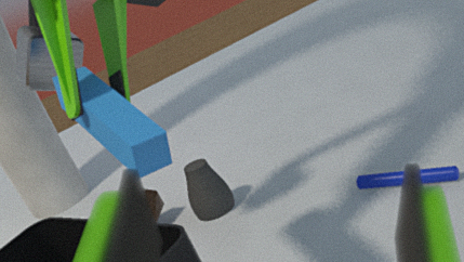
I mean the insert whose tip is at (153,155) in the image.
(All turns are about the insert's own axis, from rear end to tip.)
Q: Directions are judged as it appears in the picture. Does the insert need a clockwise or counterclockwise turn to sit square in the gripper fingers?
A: clockwise
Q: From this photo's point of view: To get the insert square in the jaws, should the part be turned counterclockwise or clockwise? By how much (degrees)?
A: clockwise, 22 deg
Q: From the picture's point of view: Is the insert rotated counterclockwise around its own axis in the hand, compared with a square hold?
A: yes
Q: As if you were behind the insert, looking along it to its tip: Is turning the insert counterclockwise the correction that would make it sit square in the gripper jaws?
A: yes
